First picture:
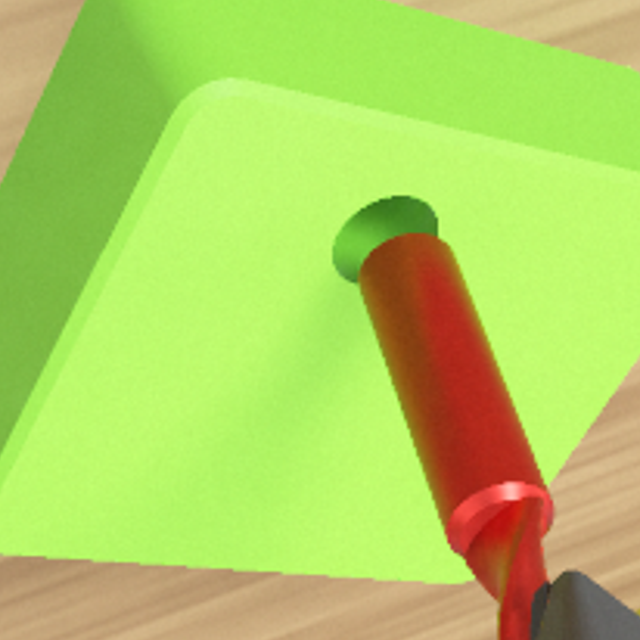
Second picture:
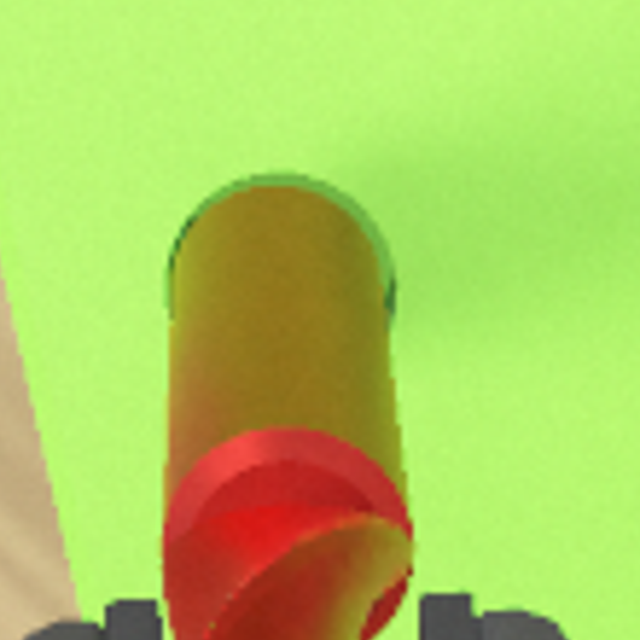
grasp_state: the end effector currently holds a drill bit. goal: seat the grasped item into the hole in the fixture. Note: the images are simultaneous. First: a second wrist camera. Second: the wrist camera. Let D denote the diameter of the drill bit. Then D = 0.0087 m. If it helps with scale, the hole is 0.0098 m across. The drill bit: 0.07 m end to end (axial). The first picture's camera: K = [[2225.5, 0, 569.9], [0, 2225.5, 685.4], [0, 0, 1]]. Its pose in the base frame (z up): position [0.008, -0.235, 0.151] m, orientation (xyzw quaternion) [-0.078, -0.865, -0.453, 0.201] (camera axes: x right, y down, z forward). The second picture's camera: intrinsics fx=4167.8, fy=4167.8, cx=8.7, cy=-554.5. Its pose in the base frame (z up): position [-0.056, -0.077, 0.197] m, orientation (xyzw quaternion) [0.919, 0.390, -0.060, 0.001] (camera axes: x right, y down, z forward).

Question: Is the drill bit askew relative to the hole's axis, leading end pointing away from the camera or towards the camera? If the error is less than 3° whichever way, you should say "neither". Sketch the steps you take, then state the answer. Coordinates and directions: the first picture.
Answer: Leading end at (405, 267)
30 mm back along its center line: (498, 518)
If it were straight, that would be at (552, 520)
The difference has a component of 24.0 px towards the camera
At about 7.41 px/mm, that's 24.0 / 7.41 = 3.2 mm
Its back end leans asin(3.2 / 30) = 6° that way, so its leading end points away from the camera
=> away
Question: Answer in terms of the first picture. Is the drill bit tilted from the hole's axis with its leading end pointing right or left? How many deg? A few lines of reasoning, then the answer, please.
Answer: Leading end at (405, 267)
30 mm back along its center line: (498, 518)
If it were straight, that would be at (552, 520)
The difference has a component of 45.3 px left
At about 12.94 px/mm, that's 45.3 / 12.94 = 3.5 mm
Its back end leans asin(3.5 / 30) = 7° that way, so its leading end points right
=> 7° right
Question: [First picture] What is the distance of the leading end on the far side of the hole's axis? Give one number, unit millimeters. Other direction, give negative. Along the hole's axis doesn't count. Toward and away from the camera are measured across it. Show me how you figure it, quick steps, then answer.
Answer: Leading end at (405, 267), hole at (385, 241)
Gap along the axis ≈ 3.0 mm
Pushed straight in, it lands at (392, 244)
Its miss has a component of 5.5 px away from the camera
Scale that way ≈ 8.11 px/mm
Offset = 5.5 / 8.11 = 0.7 mm
=> 0.7
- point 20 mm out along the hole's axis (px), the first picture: (479, 402)
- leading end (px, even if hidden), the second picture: (276, 281)
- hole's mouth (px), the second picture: (280, 288)
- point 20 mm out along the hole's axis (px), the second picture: (255, 371)
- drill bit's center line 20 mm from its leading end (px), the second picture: (283, 445)
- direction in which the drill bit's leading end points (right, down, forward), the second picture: [0.05, -0.10, 0.99]
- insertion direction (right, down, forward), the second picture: [0.11, 0.05, 0.99]
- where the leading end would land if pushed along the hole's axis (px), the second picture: (279, 270)
